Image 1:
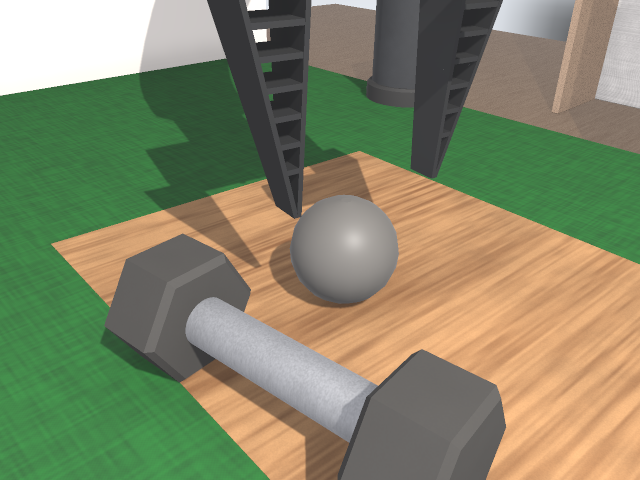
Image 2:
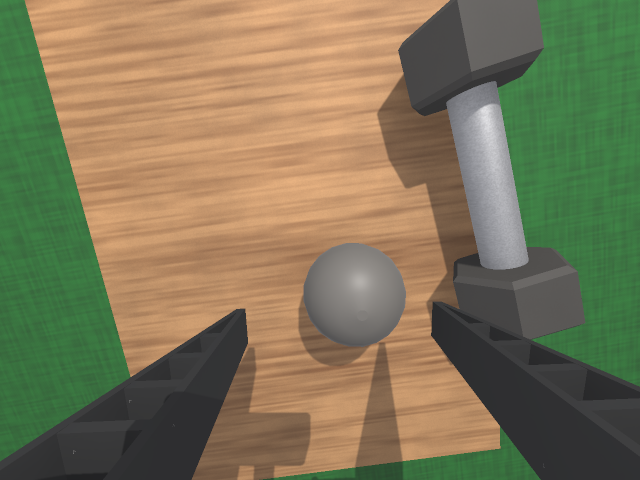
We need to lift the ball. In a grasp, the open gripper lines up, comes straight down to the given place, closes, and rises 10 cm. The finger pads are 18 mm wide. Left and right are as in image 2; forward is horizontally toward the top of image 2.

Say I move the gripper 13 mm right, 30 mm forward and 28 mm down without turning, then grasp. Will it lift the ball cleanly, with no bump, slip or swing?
No

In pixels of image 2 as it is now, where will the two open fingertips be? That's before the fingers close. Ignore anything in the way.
[280, 252] and [436, 247]

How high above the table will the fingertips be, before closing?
34 mm
